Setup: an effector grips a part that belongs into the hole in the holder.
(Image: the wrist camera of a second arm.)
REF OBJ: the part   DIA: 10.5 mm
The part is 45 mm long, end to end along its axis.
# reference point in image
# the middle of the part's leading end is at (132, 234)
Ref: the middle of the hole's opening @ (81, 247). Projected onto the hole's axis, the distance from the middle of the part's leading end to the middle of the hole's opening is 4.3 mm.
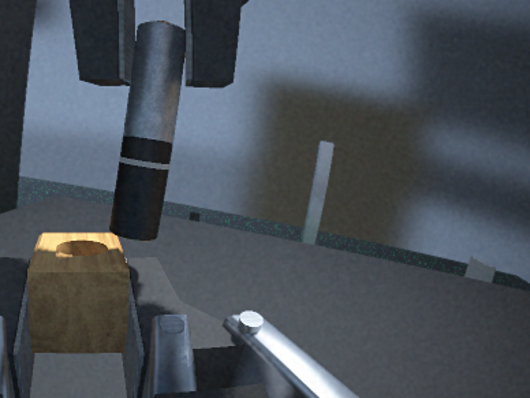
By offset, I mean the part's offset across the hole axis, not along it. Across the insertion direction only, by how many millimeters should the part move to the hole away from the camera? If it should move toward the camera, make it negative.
+3.6 mm
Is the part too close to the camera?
Yes.
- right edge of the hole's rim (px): (107, 248)
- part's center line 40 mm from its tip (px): (160, 46)
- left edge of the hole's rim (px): (56, 246)
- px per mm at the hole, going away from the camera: 1.4
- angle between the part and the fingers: 9 degrees
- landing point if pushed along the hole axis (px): (132, 253)
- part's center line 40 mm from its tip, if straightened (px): (135, 43)
